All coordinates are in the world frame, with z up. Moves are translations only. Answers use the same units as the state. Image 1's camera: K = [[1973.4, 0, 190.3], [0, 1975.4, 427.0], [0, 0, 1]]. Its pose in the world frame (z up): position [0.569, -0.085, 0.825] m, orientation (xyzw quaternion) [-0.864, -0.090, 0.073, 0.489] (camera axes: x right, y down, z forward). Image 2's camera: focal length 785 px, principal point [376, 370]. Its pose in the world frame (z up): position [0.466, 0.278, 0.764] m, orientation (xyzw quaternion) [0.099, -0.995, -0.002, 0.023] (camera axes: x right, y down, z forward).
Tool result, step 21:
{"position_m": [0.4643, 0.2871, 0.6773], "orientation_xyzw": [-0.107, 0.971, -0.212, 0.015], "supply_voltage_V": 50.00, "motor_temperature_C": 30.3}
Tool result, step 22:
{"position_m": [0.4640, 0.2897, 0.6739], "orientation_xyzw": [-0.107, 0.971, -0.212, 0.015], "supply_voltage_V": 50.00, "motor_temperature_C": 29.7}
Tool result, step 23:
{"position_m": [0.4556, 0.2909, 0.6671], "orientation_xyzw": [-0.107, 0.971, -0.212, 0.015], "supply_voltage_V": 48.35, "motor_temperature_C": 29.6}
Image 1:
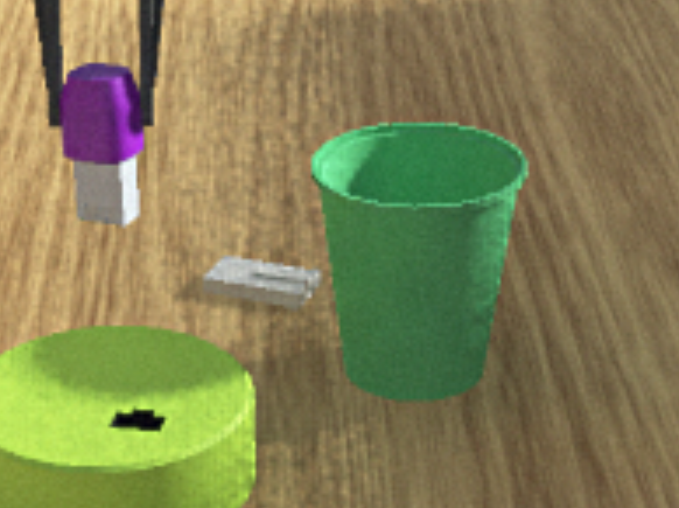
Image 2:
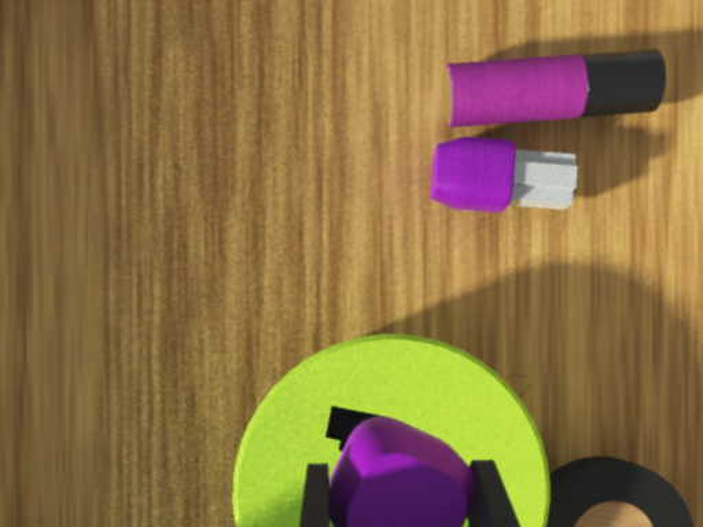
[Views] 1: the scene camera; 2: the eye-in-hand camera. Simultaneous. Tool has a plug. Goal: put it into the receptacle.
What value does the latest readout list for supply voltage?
48.35 V
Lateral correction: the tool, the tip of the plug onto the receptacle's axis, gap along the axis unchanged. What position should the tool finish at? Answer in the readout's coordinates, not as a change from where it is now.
[0.4594, 0.2910, 0.6671]
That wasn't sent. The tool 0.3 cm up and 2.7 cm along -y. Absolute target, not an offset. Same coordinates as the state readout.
[0.4556, 0.2639, 0.6701]
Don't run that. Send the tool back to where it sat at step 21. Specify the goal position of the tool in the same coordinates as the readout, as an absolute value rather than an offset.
[0.4643, 0.2871, 0.6773]
